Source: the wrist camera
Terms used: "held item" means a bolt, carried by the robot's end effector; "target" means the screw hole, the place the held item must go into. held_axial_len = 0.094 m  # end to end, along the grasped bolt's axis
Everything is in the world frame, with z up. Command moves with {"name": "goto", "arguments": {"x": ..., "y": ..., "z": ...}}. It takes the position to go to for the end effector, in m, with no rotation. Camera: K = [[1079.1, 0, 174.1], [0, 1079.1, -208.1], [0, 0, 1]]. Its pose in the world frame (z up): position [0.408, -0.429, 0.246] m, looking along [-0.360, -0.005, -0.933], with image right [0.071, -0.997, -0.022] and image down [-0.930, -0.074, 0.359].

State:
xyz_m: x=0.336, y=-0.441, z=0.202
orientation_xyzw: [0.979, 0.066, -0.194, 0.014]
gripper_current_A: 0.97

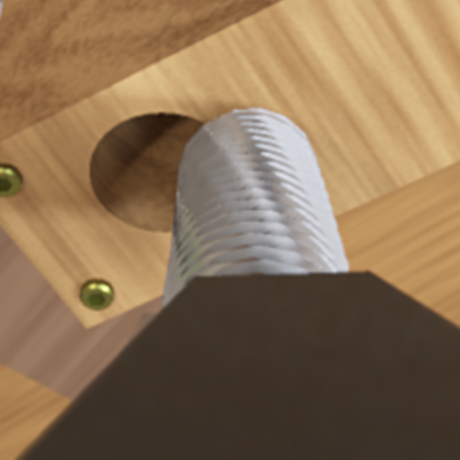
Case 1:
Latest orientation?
[0.979, 0.066, -0.194, 0.014]

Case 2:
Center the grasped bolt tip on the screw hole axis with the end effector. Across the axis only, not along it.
{"name": "goto", "arguments": {"x": 0.332, "y": -0.429, "z": 0.202}}
